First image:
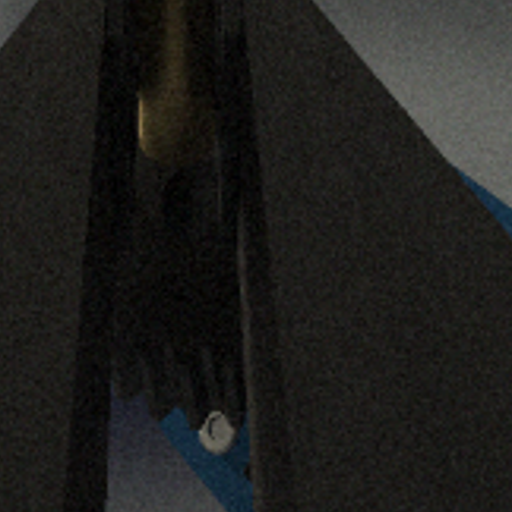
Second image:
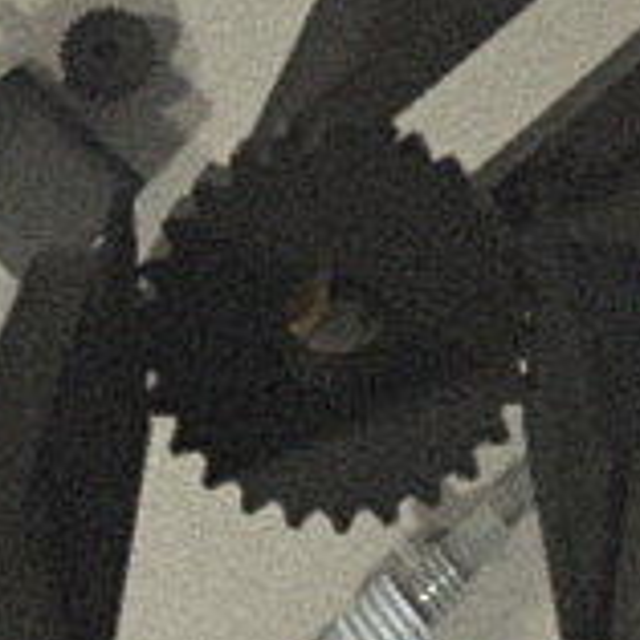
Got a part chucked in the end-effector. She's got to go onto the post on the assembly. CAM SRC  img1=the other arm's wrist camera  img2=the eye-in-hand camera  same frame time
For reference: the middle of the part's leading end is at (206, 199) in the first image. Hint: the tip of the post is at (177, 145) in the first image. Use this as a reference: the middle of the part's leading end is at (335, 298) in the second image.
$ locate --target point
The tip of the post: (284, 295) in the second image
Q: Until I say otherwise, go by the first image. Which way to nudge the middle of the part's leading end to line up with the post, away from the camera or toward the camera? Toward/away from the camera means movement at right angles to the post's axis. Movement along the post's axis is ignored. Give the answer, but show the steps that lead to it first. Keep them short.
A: Leading end at (206, 199), post at (177, 145)
Gap along the axis ≈ 2.7 mm
Pushed straight on, it lands at (206, 172)
Its miss has a component of 27.7 px toward the camera
Scale that way ≈ 10.86 px/mm
Offset = 27.7 / 10.86 = 2.6 mm
Answer: away
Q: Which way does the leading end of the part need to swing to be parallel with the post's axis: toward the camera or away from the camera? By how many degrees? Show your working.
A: Leading end at (206, 199)
10 mm back along its center line: (219, 280)
If it were straight, that would be at (207, 292)
The difference has a component of 10.9 px away from the camera
At about 11.76 px/mm, that's 10.9 / 11.76 = 0.9 mm
Its tail end leans asin(0.9 / 10) = 5° that way, so its leading end points toward the camera
Answer: away, 5°
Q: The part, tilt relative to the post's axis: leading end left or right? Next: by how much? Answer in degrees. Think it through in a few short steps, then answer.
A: Leading end at (206, 199)
10 mm back along its center line: (219, 280)
If it were straight, that would be at (207, 292)
The difference has a component of 12.6 px right
At about 12.78 px/mm, that's 12.6 / 12.78 = 1.0 mm
Its tail end leans asin(1.0 / 10) = 6° that way, so its leading end points left
Answer: left, 6°
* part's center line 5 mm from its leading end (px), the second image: (335, 319)
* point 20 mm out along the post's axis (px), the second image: (272, 338)
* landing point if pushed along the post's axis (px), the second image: (335, 293)
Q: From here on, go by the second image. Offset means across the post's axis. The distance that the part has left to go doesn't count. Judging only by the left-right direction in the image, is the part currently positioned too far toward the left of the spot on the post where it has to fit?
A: No
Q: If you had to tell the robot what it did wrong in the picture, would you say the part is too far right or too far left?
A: I'd say it's too far right.
